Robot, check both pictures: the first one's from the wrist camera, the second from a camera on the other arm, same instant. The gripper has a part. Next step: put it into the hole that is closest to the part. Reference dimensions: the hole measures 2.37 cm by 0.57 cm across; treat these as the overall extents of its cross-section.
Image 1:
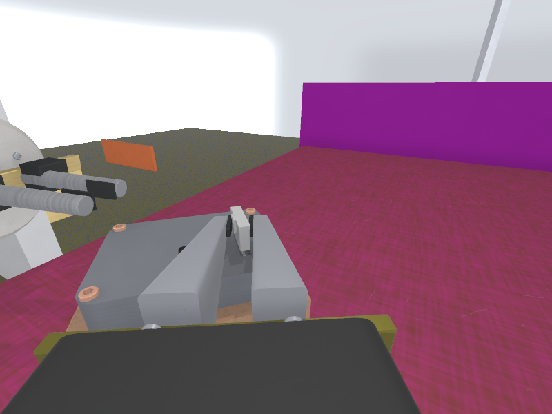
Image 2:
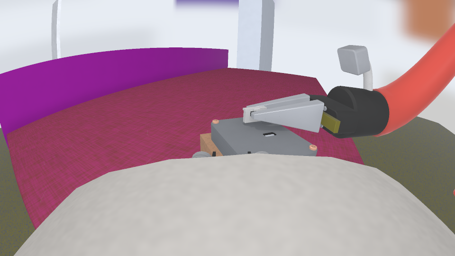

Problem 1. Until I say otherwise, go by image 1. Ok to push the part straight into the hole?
Yes. It's lined up and straight, so push it straight in.
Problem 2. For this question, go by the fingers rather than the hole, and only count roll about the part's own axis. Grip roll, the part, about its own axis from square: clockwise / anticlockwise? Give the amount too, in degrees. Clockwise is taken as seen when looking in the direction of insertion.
Anticlockwise, 14°
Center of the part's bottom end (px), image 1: (240, 239)
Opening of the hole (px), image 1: (241, 243)
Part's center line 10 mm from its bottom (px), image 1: (240, 222)
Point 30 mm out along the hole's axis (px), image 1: (239, 191)
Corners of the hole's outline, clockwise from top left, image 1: (232, 233), (242, 231), (252, 254), (240, 256)
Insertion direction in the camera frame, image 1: [-0.01, 0.91, 0.41]
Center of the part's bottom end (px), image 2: (254, 121)
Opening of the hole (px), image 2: (253, 123)
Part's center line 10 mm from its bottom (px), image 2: (254, 111)
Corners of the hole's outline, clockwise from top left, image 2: (242, 123), (262, 120), (265, 122), (244, 125)
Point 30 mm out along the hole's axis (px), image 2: (256, 94)
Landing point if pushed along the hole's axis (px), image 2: (253, 123)
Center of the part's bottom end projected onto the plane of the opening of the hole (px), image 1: (241, 243)
